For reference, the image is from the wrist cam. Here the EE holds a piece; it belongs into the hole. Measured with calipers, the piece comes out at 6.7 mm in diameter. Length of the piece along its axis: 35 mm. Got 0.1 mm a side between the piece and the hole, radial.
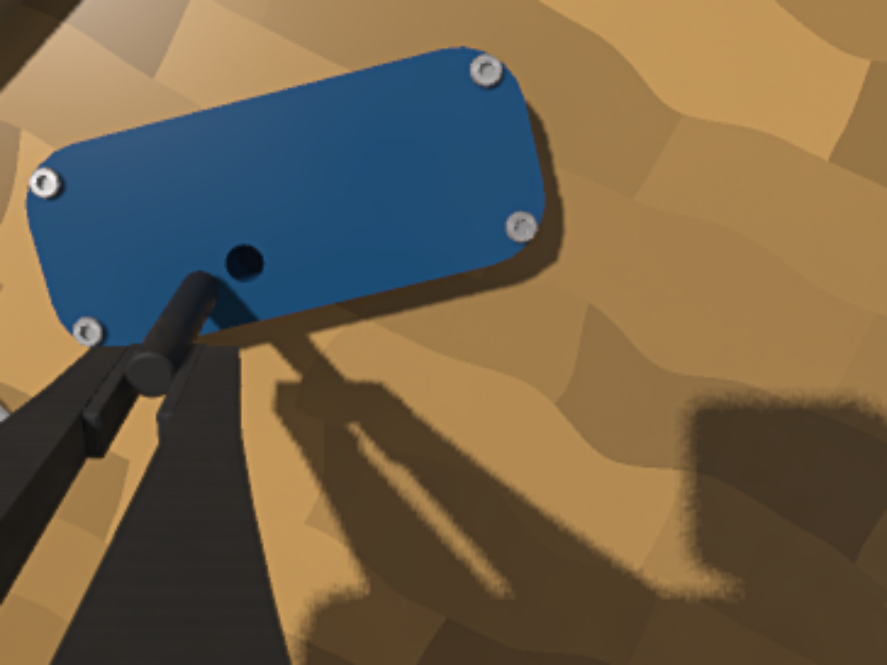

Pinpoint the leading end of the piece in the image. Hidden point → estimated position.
[201, 287]
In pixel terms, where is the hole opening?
[244, 263]
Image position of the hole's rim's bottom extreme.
[245, 282]
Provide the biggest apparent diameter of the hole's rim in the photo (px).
39
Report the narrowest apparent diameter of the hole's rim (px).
38
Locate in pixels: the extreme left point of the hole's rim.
[225, 263]
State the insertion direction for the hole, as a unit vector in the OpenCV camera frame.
[0.03, -0.11, 0.99]
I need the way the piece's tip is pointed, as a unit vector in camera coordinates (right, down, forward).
[0.00, -0.28, 0.96]
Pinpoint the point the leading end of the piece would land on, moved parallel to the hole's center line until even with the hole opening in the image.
[203, 286]
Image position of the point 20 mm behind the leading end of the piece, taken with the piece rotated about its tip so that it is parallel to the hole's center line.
[170, 309]
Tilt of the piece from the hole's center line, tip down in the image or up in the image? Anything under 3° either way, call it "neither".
Up
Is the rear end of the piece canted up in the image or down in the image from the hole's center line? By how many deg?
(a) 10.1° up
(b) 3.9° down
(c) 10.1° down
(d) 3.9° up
c
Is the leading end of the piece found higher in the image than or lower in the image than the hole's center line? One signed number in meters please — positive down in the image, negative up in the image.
0.0041
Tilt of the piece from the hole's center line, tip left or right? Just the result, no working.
Left
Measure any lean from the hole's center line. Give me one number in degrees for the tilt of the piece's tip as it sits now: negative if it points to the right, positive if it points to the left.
+1.6°
